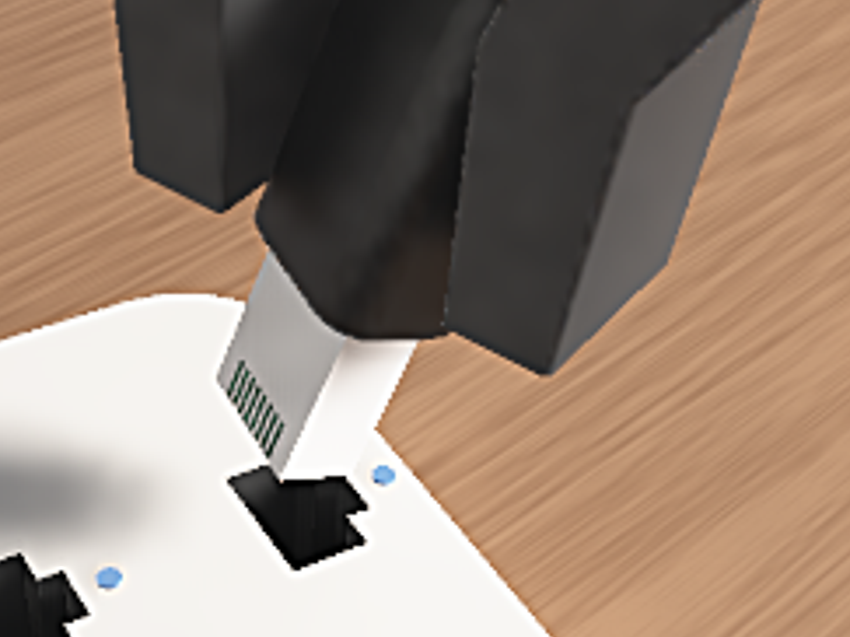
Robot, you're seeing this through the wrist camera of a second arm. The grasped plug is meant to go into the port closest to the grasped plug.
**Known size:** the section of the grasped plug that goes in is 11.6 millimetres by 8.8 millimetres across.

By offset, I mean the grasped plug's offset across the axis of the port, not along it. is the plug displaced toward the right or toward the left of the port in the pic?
toward the left
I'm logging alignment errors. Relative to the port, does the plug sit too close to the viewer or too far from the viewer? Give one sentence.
It sits too close to the viewer.
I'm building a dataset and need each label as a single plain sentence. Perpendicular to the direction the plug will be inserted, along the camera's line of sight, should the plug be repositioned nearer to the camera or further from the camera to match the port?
It should be repositioned further from the camera.
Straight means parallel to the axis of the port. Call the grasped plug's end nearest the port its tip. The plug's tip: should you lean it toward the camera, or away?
away
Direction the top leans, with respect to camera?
Away from the camera.
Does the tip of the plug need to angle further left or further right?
Further right
